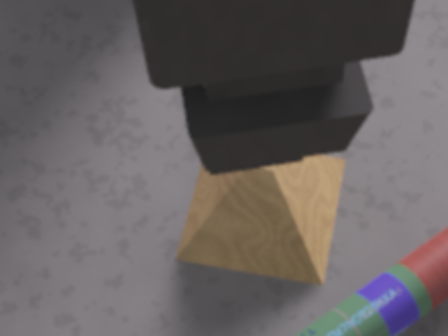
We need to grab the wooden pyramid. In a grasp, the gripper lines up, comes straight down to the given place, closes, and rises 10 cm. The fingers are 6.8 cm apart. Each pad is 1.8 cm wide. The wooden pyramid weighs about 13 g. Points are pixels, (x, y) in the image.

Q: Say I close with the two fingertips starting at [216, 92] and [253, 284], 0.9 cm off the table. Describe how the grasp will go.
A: It slips out of the fingers as they lift.
